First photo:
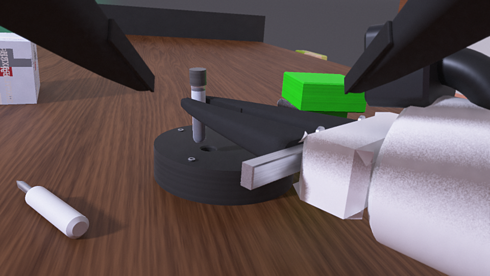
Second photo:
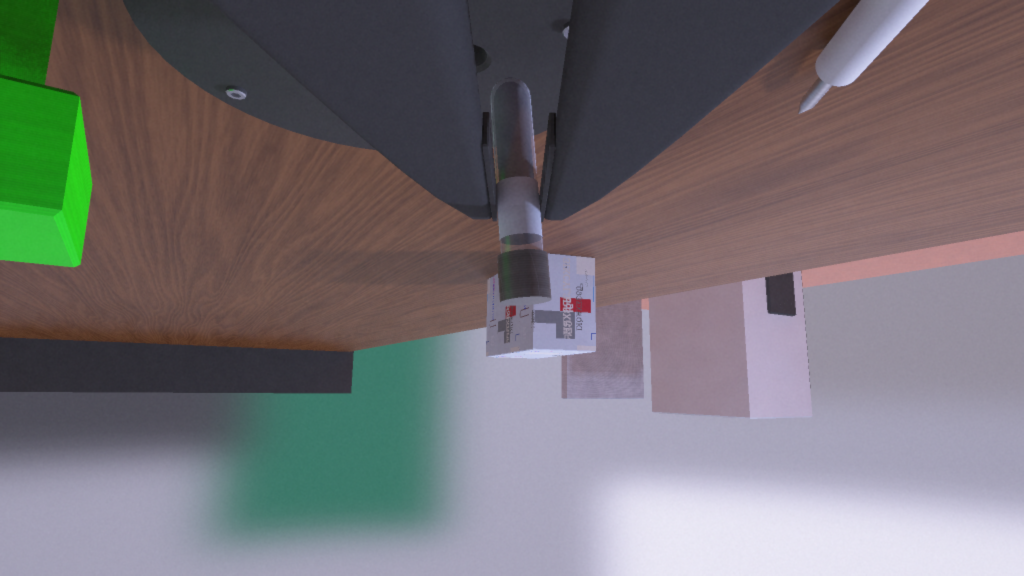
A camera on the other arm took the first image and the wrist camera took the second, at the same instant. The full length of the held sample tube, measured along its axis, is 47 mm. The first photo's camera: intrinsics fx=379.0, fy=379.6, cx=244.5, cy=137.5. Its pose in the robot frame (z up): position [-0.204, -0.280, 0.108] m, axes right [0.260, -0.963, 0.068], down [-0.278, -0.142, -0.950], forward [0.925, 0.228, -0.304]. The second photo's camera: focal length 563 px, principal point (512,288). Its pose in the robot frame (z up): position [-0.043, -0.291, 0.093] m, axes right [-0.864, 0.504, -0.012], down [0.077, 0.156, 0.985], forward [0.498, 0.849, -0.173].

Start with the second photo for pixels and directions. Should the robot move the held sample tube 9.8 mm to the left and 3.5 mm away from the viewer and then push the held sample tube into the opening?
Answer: No. Swing the held sample tube's back end 5° to the left, pivoting on its tip. Then make that move, and slide it straight in.
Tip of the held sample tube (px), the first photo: (199,142)
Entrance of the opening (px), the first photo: (208,148)
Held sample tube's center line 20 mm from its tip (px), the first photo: (199,113)
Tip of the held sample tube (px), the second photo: (509,80)
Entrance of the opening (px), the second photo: (464,59)
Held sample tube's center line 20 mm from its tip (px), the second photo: (515,169)
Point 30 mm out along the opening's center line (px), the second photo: (460,190)
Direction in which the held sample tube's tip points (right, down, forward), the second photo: [-0.07, -0.98, 0.18]
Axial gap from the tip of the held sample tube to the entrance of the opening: 6.6 mm
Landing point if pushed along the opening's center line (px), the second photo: (509,51)
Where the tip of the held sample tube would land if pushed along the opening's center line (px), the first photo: (199,152)
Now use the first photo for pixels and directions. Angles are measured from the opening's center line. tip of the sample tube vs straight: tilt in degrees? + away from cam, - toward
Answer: +3°
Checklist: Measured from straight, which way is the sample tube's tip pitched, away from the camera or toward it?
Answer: The tip is pitched 3° away from the camera.
